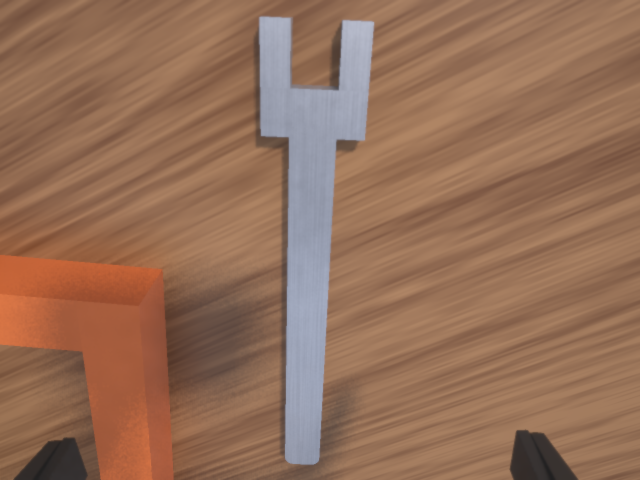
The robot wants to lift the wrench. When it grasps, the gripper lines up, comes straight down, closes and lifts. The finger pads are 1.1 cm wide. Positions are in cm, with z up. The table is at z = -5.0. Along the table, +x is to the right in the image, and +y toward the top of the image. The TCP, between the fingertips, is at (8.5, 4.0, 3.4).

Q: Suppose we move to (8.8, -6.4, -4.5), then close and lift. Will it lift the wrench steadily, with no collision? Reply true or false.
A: false
